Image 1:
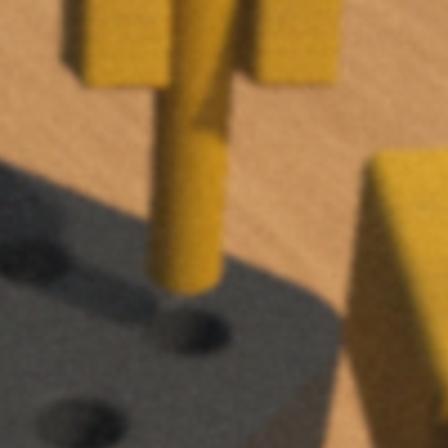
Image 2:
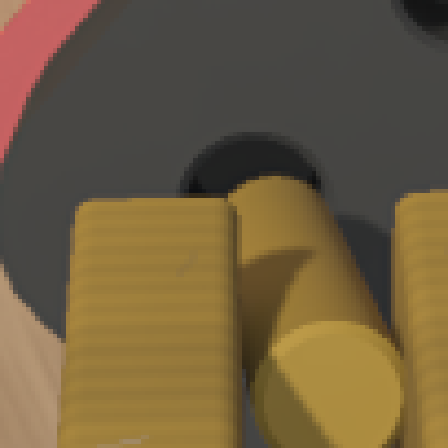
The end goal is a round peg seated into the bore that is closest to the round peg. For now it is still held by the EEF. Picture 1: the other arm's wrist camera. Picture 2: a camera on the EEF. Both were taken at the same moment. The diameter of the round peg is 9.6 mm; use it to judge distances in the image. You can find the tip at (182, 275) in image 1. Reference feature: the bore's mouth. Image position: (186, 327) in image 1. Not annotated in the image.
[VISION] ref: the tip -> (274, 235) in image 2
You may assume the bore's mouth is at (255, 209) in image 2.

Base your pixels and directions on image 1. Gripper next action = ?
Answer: Swing the round peg's tail end 3 degrees right and 3 degrees farther from the camera, pivoting on its tip. Shift the round peg 1.3 mm right. Then push it straight in.

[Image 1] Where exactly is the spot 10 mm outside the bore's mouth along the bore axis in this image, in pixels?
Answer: (194, 264)

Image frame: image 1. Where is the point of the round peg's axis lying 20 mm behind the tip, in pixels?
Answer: (190, 144)

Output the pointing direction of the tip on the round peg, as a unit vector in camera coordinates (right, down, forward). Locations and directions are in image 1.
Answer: [0.01, 0.79, 0.61]

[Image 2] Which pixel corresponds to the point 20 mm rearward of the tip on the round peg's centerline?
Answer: (296, 299)

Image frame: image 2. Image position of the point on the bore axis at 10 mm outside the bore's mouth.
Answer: (257, 241)

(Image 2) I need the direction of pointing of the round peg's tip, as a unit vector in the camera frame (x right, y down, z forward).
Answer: [-0.09, -0.28, 0.96]

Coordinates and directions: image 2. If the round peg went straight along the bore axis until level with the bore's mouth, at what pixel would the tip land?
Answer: (272, 209)

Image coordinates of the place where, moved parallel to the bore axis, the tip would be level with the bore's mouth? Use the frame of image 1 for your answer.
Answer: (176, 327)

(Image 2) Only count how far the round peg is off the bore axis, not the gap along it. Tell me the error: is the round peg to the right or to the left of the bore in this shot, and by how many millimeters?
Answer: To the right, 1.3 millimeters

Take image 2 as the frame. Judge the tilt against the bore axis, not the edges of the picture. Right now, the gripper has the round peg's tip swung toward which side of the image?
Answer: Left

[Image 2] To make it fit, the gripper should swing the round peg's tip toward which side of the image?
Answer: Right
